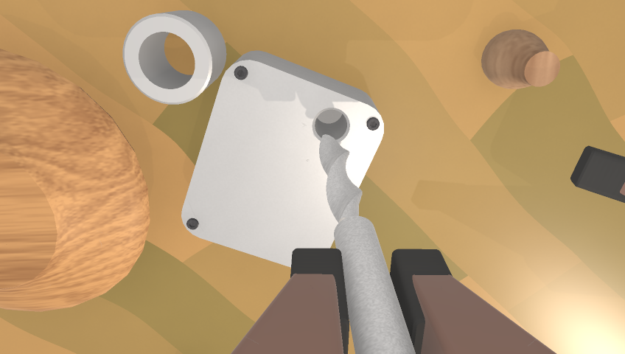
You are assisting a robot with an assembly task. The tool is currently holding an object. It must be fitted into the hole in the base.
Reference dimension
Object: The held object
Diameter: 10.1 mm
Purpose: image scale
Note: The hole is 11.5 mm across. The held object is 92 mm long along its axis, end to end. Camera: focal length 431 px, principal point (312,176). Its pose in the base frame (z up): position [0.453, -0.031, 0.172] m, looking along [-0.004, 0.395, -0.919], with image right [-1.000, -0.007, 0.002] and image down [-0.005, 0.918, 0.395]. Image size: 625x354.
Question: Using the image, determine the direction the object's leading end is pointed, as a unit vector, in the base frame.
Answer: [0.06, -0.10, -0.99]
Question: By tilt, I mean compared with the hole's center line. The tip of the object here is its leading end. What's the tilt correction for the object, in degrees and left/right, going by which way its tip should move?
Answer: 3° right
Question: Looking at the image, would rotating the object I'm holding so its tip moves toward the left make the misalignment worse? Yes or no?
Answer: Yes
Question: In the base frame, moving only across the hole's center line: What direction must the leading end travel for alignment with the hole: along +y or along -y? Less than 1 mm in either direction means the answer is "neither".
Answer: -y
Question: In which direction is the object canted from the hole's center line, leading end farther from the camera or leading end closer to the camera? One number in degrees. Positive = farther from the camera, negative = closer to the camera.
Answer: -6
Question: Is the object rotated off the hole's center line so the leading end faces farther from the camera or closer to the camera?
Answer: Closer
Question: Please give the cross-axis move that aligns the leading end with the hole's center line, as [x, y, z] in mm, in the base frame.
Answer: [0.3, -5.5, 0.0]
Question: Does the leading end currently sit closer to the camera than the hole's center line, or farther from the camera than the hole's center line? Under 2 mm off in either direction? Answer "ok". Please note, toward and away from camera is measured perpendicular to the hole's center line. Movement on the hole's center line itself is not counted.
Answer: Farther
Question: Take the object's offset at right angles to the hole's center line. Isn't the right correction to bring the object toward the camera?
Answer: Yes
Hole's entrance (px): (331,126)
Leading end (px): (332,144)
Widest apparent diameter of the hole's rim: 33 px
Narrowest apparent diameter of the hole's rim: 31 px
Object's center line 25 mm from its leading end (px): (340,179)
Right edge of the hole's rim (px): (347,123)
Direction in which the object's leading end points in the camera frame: [-0.07, -0.48, 0.87]
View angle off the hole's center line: 17°
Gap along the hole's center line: 4 mm
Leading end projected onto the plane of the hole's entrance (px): (331,141)
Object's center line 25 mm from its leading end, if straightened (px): (335,172)
